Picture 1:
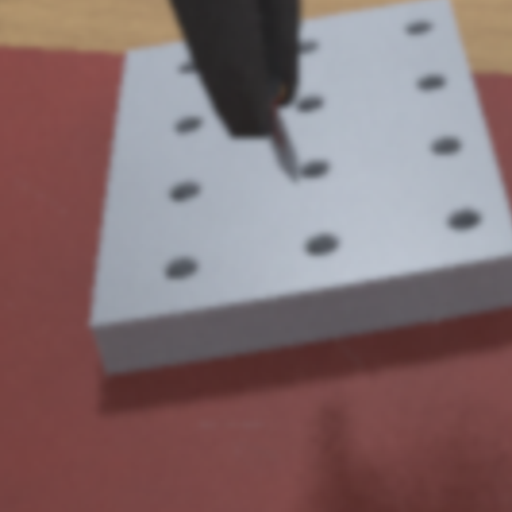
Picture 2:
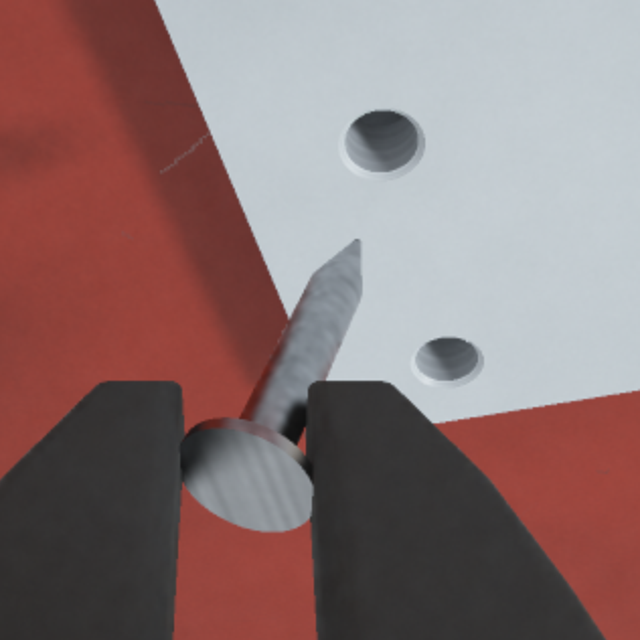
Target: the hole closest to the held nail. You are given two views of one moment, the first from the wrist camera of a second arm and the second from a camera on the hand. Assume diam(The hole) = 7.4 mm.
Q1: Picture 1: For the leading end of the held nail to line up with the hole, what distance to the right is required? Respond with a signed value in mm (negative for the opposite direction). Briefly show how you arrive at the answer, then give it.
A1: Tip at (297, 183), hole at (321, 244)
Gap along the axis ≈ 17.5 mm
Pushed straight in, it lands at (312, 250)
Its miss has a component of 10.8 px to the left
Scale that way ≈ 4.59 px/mm
Offset = 10.8 / 4.59 = 2.4 mm
=> 2.4
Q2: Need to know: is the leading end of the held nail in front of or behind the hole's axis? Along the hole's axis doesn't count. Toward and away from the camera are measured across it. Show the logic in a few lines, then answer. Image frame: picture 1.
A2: Picture 1: tip at (297, 183), hole at (321, 244)
Picture 2: tip at (357, 241), hole at (381, 145)
Let g be the gap along the axis, d the offset away from picture 1's camera, and s the offset to the right in picture 1
s ≈ -2.4 mm
In picture 1 it looks 13.6 mm out along the axis: 0.83 g + 0.56 d = 13.6
In picture 2 it looks -2.3 mm across the axis (right is positive): 0.96 d + 0.29 s = -2.3
Solving: g = 17.5 mm, d = -1.7 mm
=> In front
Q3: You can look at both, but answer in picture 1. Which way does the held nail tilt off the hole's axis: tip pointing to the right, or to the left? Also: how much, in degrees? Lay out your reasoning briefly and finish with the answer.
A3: Tip at (297, 183)
10 mm back along its center line: (284, 151)
If it were straight, that would be at (288, 142)
The difference has a component of 5.9 px to the left
At about 4.82 px/mm, that's 5.9 / 4.82 = 1.2 mm
Its rear end leans asin(1.2 / 10) = 7° that way, so its tip points to the right
=> 7° right
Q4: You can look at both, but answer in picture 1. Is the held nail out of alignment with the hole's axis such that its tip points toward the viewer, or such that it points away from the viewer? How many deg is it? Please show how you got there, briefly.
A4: Tip at (297, 183)
10 mm back along its center line: (284, 151)
If it were straight, that would be at (288, 142)
The difference has a component of 5.9 px toward the viewer
At about 2.45 px/mm, that's 5.9 / 2.45 = 2.4 mm
Its rear end leans asin(2.4 / 10) = 14° that way, so its tip points away from the viewer
=> 14° away
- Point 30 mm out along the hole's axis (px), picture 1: (296, 126)
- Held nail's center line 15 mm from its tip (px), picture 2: (304, 354)
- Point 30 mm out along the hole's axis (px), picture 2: (388, 357)
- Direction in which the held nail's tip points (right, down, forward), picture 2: [0.35, -0.61, 0.71]
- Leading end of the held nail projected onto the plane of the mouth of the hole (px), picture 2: (357, 131)
